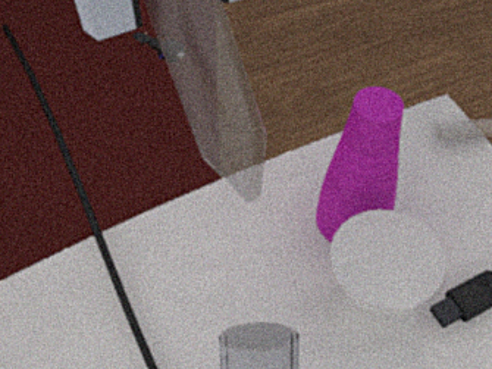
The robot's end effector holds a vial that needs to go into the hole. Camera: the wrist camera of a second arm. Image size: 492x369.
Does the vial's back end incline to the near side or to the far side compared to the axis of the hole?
near side
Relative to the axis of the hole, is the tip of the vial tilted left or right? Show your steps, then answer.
Tip at (253, 198)
30 mm back along its center line: (206, 66)
If it were straight, that would be at (251, 56)
The difference has a component of 44.0 px left
At about 5.02 px/mm, that's 44.0 / 5.02 = 8.8 mm
Its back end leans asin(8.8 / 30) = 17° that way, so its tip points right
Answer: right
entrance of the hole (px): (258, 336)
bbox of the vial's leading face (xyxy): [245, 194, 260, 201]
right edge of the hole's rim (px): (292, 335)
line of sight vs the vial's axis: 70°
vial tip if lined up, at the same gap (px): (256, 199)
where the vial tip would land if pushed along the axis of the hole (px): (255, 333)
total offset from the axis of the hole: 1.9 mm
